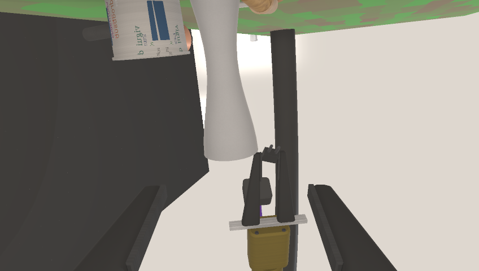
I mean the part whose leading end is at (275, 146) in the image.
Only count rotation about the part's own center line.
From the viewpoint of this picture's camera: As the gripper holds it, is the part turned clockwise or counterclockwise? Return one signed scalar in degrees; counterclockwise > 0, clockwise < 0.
-15
